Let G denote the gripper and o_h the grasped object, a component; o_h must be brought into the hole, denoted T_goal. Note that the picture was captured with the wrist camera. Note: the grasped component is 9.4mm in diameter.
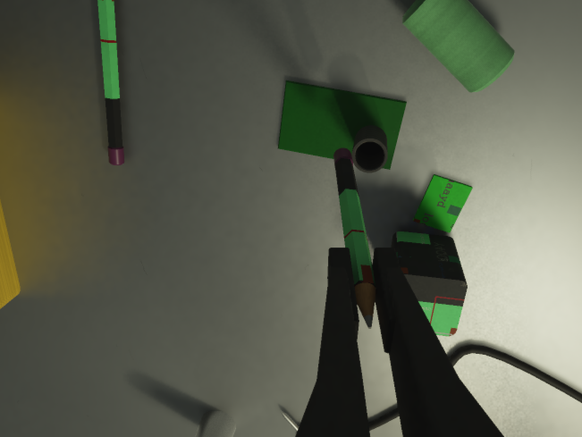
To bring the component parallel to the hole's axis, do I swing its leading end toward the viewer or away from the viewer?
Away
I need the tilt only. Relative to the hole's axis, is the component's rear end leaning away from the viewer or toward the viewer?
Away
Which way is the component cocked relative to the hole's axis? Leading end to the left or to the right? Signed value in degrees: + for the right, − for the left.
-10
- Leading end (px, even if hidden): x=342, y=155
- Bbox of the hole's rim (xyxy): [355, 141, 384, 169]
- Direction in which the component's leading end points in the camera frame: [0.00, -0.59, 0.81]
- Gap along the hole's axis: 3.2 mm
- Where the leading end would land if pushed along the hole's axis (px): x=342, y=153
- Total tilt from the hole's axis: 12°
